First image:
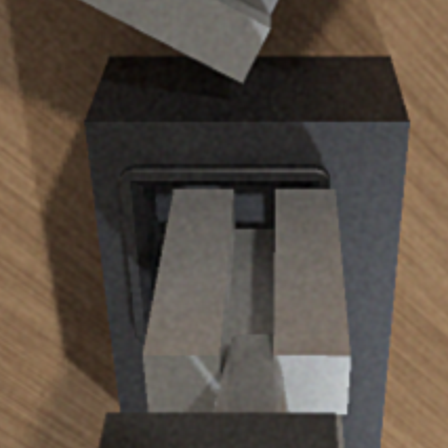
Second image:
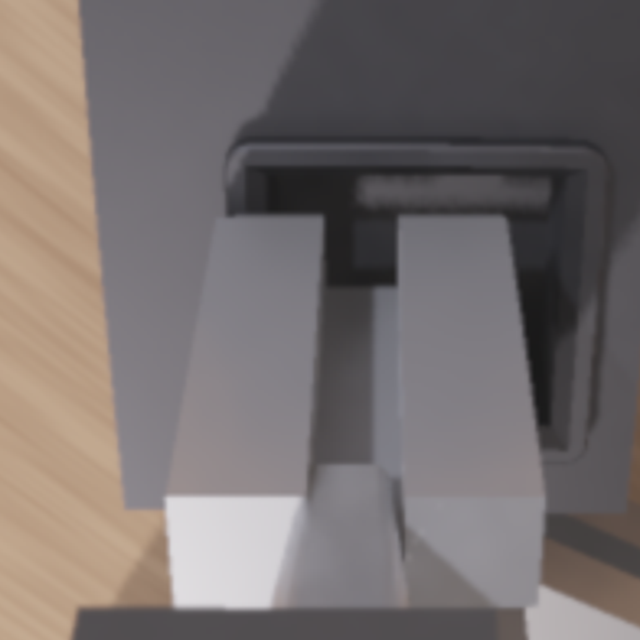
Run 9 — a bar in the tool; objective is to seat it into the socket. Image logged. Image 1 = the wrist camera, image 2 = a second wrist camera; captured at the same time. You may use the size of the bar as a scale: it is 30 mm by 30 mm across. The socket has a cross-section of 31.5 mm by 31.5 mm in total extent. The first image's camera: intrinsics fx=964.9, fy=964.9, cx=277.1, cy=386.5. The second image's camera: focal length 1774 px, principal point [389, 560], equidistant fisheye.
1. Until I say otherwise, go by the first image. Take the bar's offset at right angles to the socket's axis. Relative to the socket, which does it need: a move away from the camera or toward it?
away

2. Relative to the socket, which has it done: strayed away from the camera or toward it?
toward

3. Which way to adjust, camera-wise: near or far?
Far.

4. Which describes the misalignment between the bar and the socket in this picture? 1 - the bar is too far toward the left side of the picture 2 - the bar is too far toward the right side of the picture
2

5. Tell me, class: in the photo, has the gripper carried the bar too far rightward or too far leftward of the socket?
It has carried it too far rightward.

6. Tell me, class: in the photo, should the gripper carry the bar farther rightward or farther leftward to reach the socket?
It should carry it farther leftward.
